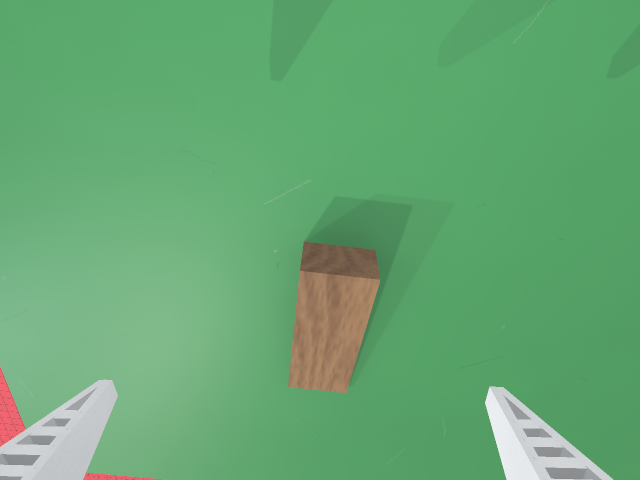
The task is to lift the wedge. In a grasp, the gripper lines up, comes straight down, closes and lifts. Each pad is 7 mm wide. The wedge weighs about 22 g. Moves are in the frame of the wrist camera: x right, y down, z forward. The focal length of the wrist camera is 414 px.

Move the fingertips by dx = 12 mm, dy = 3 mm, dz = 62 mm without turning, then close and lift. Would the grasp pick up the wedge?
No

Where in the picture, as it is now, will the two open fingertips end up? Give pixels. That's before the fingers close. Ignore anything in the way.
[211, 344] and [456, 347]

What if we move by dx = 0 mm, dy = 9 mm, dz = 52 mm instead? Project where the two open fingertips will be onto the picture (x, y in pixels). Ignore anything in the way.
[177, 365] and [436, 370]

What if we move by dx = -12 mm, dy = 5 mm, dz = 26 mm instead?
[117, 375] and [422, 380]

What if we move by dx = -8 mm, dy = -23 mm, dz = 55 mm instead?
[159, 287] and [413, 290]

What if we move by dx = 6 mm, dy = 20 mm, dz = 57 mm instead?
[195, 387] and [446, 391]
